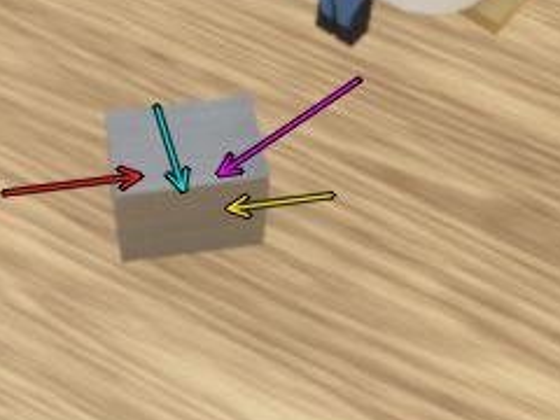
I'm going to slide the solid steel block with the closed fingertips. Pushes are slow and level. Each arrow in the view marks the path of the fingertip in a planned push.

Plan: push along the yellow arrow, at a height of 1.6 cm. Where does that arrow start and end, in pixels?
From (331, 195) to (228, 208)

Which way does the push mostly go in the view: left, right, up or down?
left

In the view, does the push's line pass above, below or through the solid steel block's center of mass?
Below it

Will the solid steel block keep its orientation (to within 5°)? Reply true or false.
false
